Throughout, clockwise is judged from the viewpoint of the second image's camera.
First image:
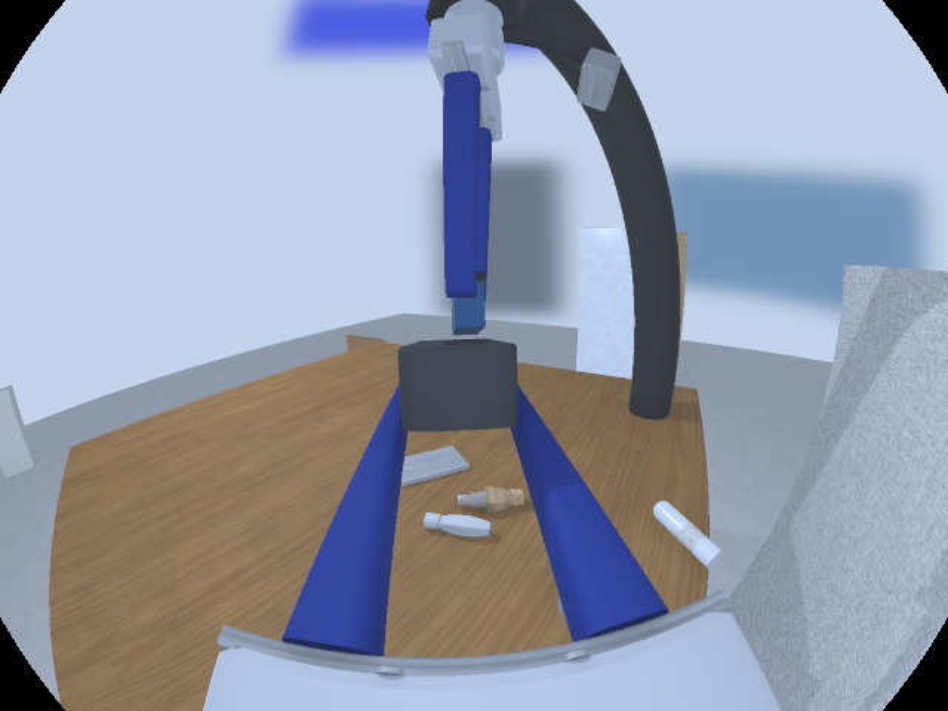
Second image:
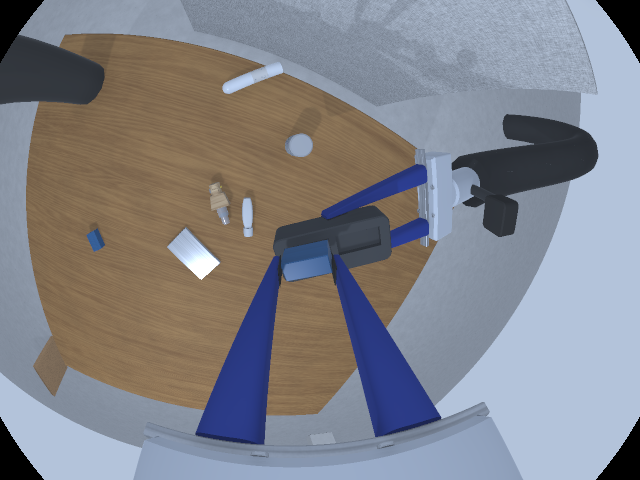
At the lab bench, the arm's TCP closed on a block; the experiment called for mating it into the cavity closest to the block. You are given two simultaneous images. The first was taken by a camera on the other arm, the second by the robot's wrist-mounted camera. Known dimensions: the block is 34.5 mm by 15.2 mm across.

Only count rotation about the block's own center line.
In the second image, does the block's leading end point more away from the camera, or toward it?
away
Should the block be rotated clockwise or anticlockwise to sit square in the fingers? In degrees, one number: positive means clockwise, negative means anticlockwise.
15
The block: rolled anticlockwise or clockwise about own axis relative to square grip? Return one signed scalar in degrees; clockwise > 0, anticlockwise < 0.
-15
